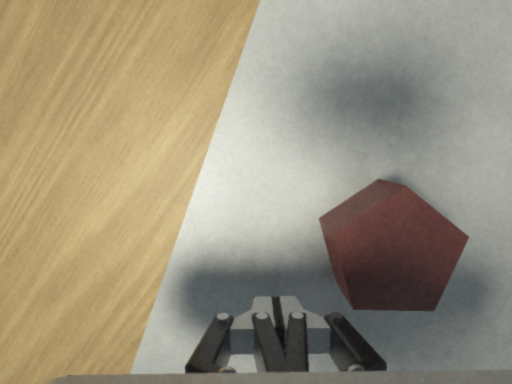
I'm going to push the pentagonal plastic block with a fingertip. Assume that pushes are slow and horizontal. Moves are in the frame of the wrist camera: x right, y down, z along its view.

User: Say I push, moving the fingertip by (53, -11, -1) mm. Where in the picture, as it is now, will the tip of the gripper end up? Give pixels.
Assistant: (392, 282)

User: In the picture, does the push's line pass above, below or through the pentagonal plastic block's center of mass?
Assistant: Below it

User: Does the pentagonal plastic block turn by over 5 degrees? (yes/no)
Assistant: yes

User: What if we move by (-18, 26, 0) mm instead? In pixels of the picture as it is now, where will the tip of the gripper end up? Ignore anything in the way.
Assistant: (236, 362)
